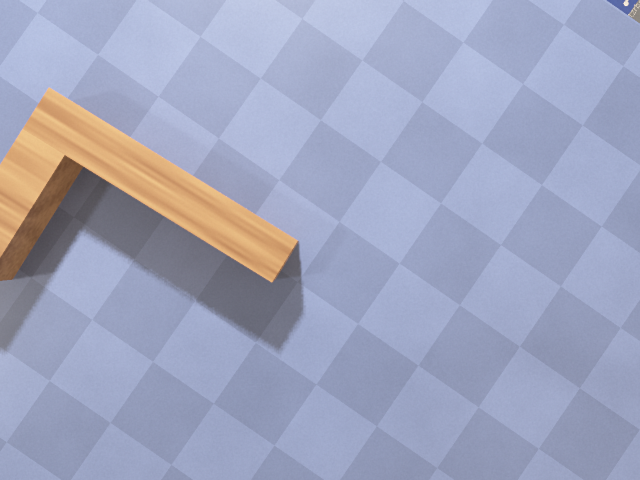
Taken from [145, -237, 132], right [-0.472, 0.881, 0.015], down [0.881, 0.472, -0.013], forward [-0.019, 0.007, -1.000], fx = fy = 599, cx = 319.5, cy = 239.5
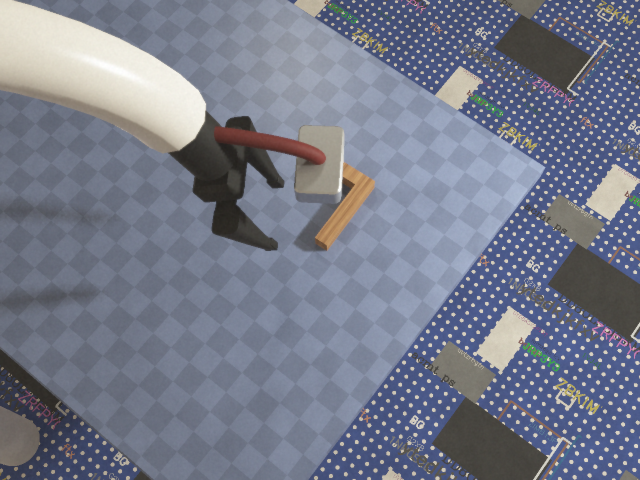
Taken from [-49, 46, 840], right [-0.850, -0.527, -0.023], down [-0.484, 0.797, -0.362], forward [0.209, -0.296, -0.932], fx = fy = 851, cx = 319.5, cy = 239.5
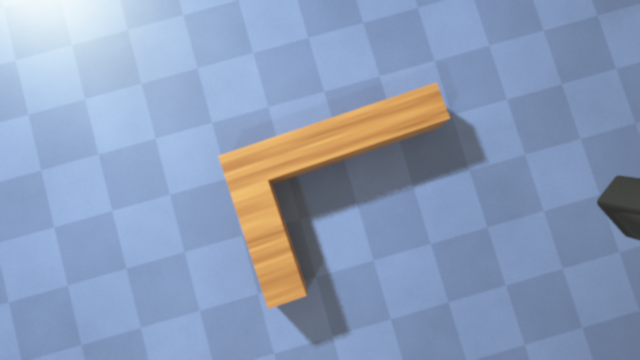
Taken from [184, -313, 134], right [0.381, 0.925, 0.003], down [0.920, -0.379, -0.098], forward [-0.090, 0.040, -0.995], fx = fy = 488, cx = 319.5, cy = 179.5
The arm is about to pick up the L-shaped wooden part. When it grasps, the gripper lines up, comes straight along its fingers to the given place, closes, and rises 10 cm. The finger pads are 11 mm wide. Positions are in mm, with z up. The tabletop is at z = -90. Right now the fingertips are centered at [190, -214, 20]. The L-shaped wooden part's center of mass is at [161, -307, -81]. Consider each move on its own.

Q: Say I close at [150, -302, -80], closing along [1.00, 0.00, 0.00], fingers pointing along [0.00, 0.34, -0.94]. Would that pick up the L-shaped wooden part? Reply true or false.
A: true

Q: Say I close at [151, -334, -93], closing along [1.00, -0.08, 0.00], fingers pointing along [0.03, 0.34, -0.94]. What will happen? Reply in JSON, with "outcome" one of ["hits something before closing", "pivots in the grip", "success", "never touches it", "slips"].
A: {"outcome": "hits something before closing"}

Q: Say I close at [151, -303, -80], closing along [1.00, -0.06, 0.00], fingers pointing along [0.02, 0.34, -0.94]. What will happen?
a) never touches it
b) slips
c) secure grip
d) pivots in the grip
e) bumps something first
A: c

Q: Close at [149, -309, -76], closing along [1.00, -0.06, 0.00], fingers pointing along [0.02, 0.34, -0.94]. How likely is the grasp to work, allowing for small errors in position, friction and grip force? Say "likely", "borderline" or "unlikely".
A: likely

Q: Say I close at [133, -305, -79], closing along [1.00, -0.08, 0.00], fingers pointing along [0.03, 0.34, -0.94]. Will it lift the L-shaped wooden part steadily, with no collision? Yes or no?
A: Yes

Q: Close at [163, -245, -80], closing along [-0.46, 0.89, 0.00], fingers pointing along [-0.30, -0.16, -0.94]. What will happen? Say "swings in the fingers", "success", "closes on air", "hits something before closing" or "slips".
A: slips

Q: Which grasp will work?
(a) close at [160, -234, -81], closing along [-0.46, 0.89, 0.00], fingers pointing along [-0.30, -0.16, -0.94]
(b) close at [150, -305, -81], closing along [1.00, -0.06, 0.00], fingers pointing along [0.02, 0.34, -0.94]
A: (b)

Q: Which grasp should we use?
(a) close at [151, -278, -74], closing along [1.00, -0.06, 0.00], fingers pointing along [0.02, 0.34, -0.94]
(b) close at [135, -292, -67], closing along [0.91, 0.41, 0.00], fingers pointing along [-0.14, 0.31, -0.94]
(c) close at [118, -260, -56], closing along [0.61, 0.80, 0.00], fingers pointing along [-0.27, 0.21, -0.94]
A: (a)
